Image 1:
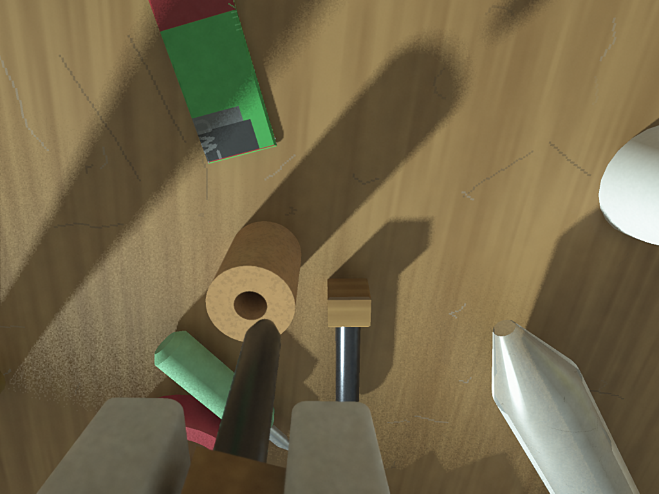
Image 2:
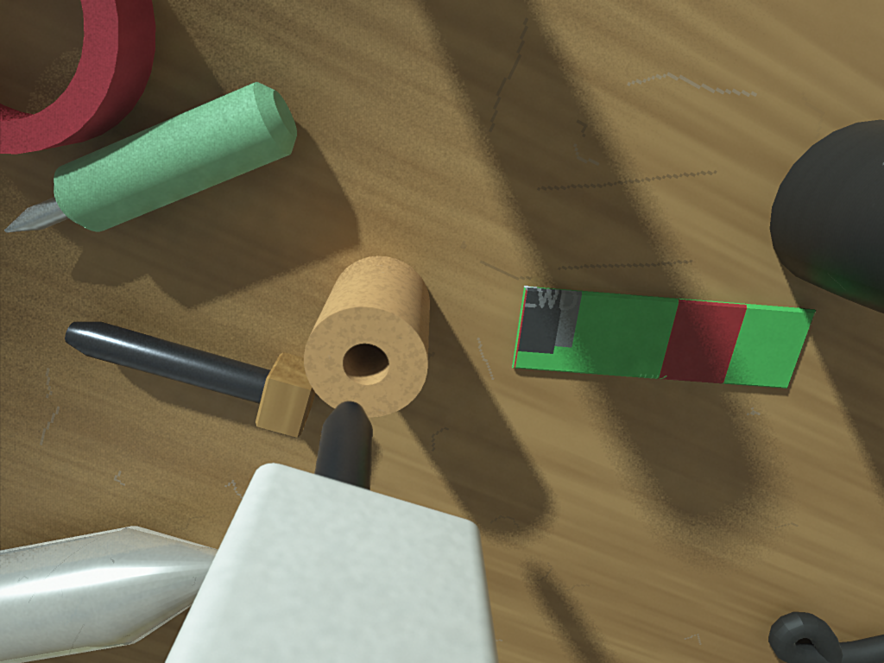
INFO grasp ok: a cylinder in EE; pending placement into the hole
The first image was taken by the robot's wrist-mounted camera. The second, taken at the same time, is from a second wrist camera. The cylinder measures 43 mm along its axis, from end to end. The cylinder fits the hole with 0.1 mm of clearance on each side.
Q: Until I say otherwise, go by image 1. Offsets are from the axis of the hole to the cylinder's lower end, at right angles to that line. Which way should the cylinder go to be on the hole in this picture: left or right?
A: left
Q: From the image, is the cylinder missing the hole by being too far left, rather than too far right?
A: No
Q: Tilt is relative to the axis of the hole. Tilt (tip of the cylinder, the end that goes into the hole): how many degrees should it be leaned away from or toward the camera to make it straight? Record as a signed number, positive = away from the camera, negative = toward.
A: -5°
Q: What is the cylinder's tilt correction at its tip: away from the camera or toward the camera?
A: The tip needs 5° toward the camera.
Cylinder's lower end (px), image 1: (265, 328)
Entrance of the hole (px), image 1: (250, 305)
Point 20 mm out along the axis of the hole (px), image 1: (230, 373)
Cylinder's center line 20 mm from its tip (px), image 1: (250, 399)
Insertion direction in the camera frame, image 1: [0.00, -0.40, 0.92]
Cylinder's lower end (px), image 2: (349, 413)
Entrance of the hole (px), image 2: (365, 364)
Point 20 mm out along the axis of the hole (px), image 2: (345, 445)
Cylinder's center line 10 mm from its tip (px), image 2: (344, 462)
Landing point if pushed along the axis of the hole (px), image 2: (356, 386)
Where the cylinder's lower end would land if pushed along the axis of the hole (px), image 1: (269, 307)
